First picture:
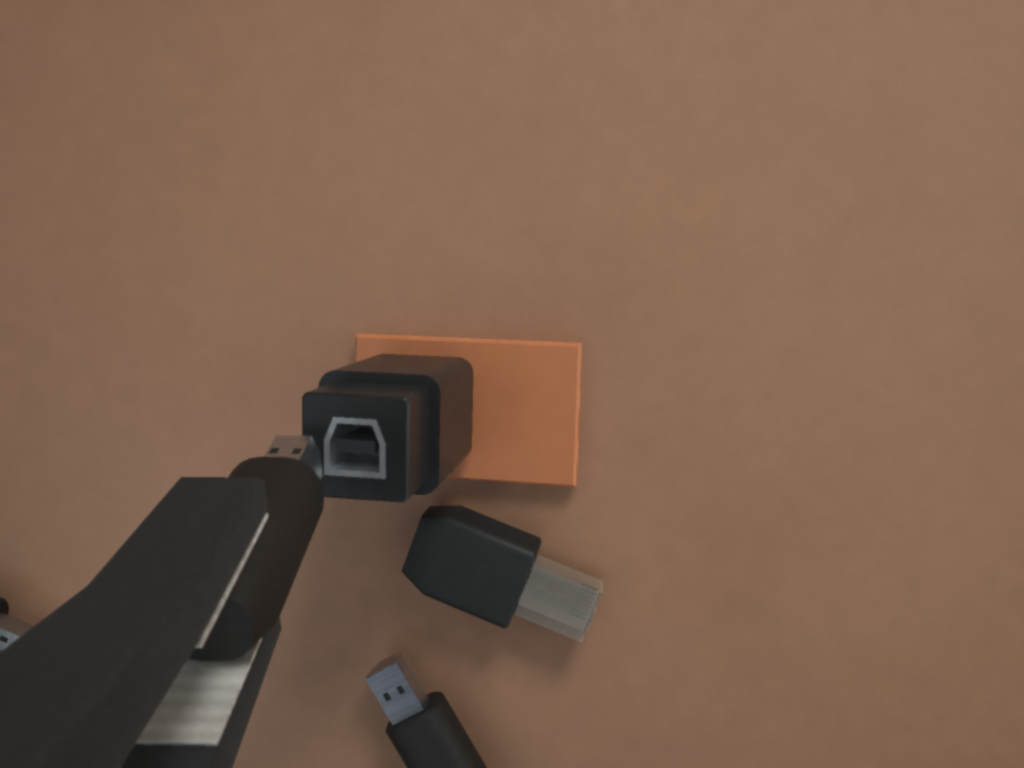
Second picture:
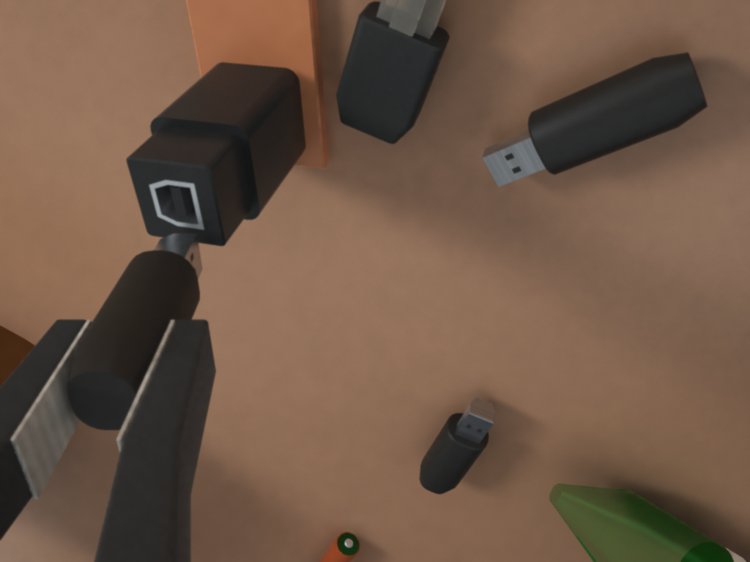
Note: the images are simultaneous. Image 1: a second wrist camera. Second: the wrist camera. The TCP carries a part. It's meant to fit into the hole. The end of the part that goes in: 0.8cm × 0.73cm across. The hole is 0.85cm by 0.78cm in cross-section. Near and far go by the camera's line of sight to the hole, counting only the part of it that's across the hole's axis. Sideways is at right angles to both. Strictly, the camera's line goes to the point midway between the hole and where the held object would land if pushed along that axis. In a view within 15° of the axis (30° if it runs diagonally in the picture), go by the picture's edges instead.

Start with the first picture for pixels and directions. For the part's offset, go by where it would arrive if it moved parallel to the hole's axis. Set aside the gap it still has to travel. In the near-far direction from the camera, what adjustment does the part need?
Move it nearer the camera.
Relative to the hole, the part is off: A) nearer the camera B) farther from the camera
B
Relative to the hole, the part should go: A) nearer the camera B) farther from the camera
A
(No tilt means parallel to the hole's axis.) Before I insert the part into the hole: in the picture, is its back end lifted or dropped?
Dropped
